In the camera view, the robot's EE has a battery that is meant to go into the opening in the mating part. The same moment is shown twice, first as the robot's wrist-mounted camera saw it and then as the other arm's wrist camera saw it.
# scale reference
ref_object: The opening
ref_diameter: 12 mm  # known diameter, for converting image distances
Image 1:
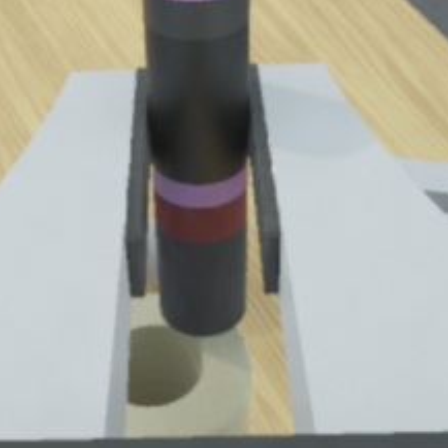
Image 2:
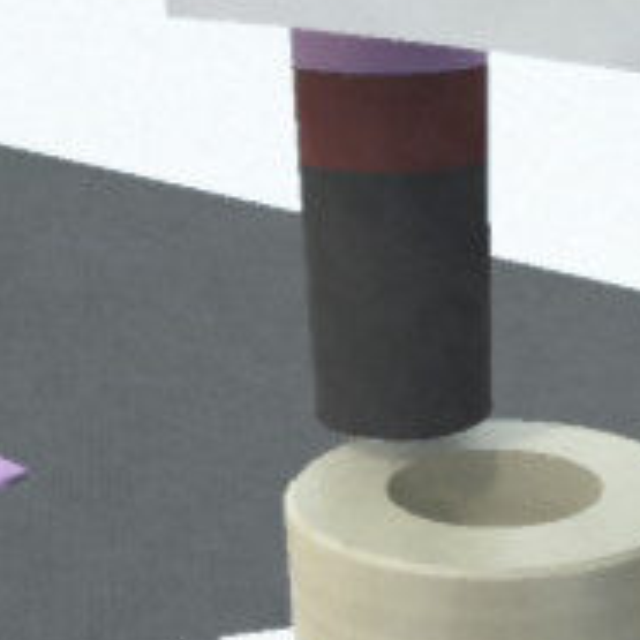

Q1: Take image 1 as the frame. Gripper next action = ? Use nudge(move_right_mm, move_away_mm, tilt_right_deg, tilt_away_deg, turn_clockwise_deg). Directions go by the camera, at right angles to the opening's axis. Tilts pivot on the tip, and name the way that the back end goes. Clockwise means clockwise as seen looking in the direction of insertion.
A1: nudge(-6.4, -7.2, -1, -1, 0)
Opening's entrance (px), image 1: (151, 364)
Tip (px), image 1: (203, 306)
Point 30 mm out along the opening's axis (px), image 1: (134, 153)
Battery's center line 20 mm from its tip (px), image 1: (199, 173)
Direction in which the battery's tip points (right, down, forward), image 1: [0.04, 0.84, 0.54]
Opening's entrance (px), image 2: (494, 486)
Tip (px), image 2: (403, 416)
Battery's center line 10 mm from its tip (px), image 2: (396, 243)
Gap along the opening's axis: 1.3 mm
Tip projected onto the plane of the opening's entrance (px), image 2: (404, 437)
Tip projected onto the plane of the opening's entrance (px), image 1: (203, 314)
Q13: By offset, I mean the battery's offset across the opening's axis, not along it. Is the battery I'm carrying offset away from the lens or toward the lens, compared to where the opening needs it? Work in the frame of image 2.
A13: It's offset away from the lens.
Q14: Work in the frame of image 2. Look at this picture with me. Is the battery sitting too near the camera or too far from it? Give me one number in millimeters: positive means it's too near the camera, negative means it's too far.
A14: -8.2 mm
